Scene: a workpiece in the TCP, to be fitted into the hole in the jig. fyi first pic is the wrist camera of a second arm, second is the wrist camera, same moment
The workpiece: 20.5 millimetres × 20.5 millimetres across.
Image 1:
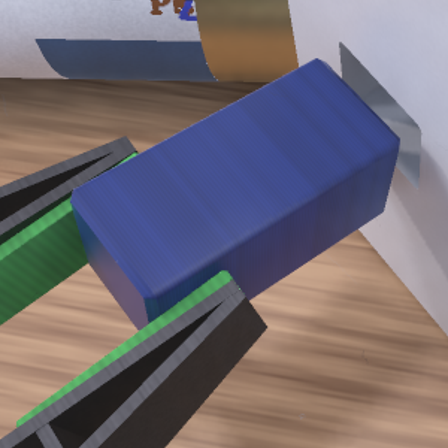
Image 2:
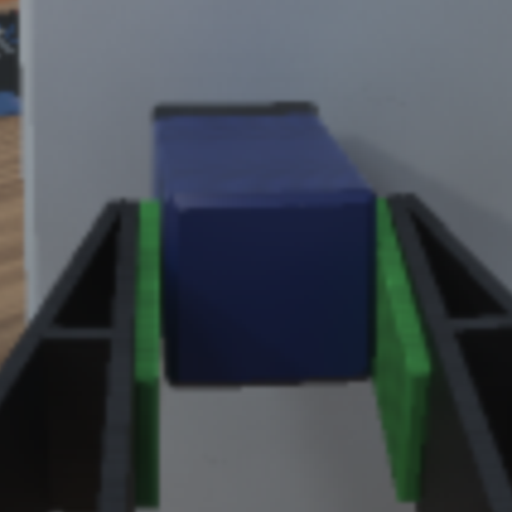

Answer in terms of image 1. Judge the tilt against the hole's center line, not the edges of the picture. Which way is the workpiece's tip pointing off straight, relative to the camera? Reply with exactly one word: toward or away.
away
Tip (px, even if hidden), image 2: [236, 193]
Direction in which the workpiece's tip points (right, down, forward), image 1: [0.76, -0.49, 0.43]
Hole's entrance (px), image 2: [234, 178]
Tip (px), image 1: [355, 134]
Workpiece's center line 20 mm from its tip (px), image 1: [254, 195]
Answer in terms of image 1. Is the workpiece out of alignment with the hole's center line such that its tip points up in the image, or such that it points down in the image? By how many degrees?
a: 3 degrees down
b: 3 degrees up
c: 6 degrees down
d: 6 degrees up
a
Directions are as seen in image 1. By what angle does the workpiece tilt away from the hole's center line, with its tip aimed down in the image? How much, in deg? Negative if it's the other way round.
3
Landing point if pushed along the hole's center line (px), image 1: [380, 118]
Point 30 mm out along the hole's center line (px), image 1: [225, 221]
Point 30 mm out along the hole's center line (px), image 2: [245, 282]
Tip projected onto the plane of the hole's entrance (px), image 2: [234, 178]
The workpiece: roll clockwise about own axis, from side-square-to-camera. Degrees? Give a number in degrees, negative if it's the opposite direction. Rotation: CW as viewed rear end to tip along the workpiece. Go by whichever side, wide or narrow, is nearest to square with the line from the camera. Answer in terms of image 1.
-27
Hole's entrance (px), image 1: [380, 118]
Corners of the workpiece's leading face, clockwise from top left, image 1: [325, 61], [400, 138], [384, 203], [317, 130]
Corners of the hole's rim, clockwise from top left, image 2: [151, 103], [319, 101], [315, 248], [152, 250]
